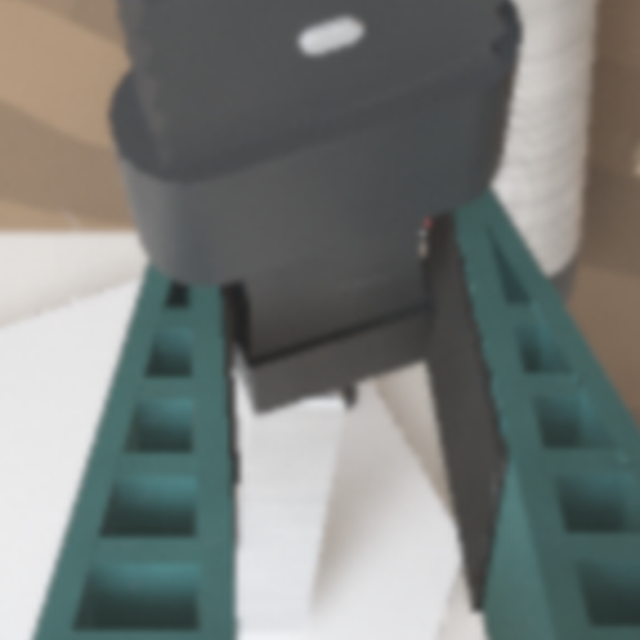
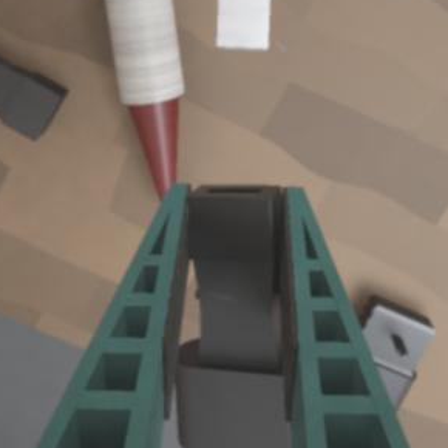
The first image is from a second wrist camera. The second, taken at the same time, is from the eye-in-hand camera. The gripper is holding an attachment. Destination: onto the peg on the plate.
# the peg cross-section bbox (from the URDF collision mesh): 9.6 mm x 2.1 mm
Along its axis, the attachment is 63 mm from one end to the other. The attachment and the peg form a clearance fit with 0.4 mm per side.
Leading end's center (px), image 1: [326, 346]
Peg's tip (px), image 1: [297, 394]
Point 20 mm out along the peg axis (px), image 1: [311, 290]
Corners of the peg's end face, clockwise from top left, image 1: [255, 390], [339, 389], [340, 398], [255, 399]
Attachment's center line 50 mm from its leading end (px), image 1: [313, 33]
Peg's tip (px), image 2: [242, 49]
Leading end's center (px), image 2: [233, 190]
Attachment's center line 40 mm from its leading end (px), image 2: [246, 408]
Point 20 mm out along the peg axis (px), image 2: [238, 149]
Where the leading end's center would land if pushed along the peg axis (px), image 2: [239, 57]
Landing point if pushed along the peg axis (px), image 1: [307, 472]

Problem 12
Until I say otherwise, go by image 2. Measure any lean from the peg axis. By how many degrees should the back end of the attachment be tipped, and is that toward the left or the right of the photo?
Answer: 6°, toward the left.

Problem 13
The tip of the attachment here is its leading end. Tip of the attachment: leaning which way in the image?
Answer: Left

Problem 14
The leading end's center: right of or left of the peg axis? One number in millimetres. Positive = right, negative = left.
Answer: -0.5

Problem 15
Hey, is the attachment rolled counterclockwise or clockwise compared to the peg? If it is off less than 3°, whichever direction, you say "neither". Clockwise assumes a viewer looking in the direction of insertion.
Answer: Counterclockwise

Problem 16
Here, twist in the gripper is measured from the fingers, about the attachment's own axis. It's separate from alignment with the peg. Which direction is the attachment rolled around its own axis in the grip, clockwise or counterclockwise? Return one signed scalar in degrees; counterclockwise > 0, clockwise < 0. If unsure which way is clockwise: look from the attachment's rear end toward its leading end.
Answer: 17

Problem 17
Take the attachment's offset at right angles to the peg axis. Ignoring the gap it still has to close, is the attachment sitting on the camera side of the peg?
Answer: Yes

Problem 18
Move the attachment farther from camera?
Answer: Yes

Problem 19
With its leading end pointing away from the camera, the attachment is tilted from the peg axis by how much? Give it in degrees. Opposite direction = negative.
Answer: 8

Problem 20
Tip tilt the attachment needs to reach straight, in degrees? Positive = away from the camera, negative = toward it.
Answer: -8°

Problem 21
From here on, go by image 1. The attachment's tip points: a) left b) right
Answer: b

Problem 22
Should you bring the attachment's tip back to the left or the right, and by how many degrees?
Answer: The left, 4°
